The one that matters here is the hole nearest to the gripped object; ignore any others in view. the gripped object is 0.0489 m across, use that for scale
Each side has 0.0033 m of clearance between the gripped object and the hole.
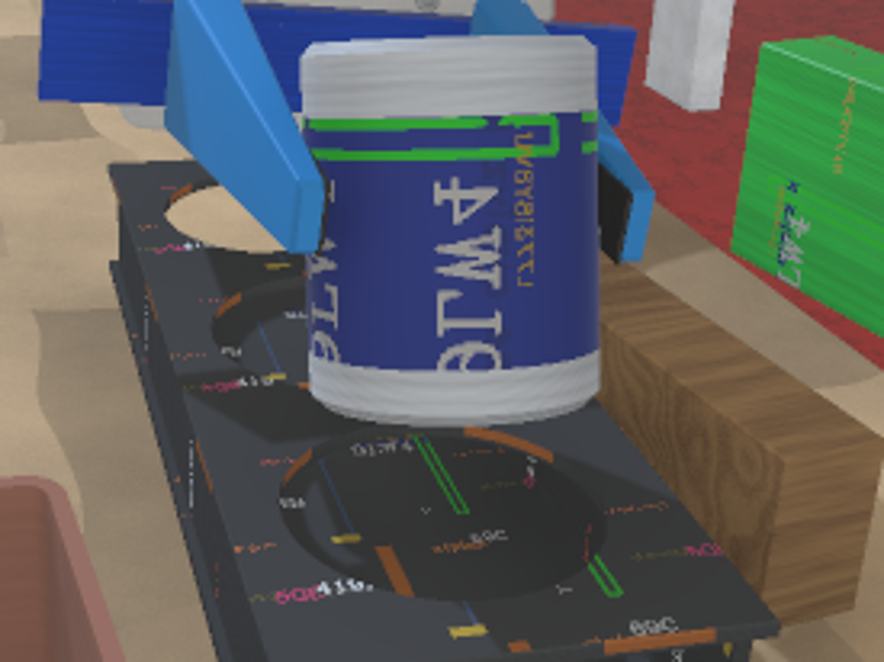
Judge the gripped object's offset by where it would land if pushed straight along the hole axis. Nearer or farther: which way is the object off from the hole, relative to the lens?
Farther
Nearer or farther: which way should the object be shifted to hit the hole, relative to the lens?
Nearer
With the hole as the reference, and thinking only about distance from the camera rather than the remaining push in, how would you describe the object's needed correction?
Closer to the camera
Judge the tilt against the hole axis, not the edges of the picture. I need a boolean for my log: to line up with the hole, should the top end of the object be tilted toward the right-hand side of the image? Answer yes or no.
yes
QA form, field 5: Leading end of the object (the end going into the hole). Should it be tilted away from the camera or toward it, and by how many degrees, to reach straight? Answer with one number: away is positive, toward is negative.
16°
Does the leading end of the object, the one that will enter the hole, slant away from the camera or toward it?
toward
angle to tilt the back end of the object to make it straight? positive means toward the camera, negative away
+16°
